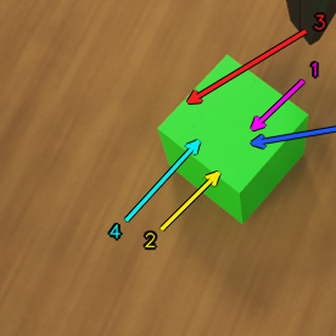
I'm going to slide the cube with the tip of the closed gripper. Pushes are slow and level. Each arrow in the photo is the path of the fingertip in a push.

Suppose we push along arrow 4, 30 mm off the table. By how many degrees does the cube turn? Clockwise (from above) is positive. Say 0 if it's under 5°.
17
